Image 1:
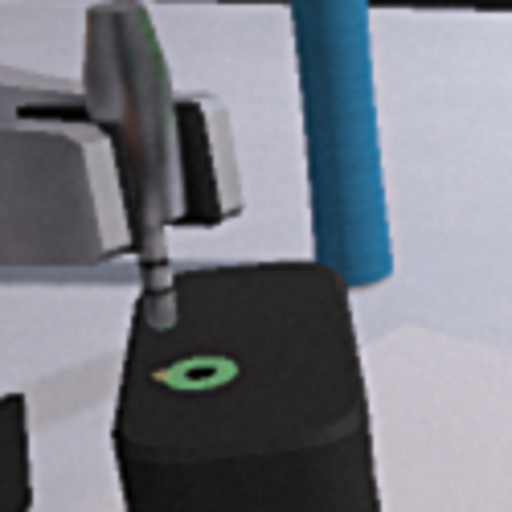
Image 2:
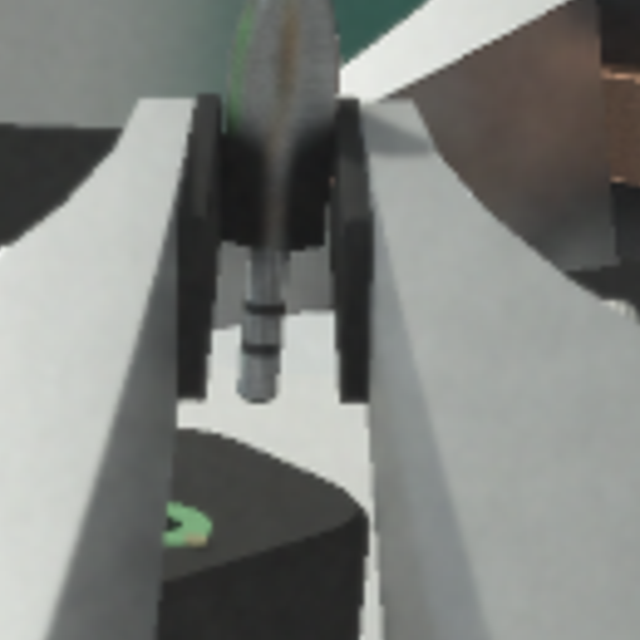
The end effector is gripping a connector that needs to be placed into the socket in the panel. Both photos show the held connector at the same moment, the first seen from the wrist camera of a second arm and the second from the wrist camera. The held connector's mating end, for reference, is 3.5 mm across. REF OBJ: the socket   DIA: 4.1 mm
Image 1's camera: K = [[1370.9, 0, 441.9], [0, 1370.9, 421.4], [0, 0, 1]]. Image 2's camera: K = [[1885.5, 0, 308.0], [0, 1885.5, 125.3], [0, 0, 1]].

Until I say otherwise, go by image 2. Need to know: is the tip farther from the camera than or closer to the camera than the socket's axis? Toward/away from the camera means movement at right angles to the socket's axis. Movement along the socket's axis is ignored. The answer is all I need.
Farther
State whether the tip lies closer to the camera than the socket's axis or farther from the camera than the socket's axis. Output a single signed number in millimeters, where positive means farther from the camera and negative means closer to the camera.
3
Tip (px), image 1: [162, 324]
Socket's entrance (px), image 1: [200, 373]
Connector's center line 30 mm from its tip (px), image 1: [125, 68]
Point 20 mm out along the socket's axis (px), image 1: [176, 222]
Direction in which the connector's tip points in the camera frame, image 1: [0.04, 0.87, 0.48]
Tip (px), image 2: [256, 399]
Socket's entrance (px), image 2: [157, 523]
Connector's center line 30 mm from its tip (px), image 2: [286, 48]
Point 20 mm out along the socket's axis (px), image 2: [173, 293]
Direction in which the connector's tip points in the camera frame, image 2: [-0.09, 0.99, 0.15]
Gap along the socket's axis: 10 mm
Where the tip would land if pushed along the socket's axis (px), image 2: [247, 514]
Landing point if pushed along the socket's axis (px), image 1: [176, 403]
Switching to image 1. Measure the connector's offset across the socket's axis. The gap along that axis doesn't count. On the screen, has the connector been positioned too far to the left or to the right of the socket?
It has been positioned too far to the left.
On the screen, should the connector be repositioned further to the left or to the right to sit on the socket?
It should be repositioned further to the right.
